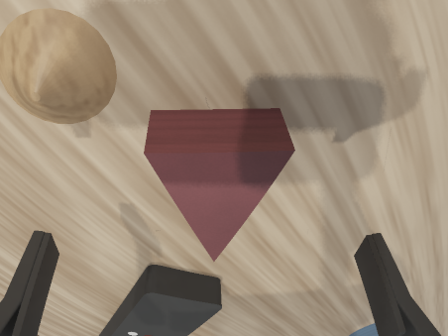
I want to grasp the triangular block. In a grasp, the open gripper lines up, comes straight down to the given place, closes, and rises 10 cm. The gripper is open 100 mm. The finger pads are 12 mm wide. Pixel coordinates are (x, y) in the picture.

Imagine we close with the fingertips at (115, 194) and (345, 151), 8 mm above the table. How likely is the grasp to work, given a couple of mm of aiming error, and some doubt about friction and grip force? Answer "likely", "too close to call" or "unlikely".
likely
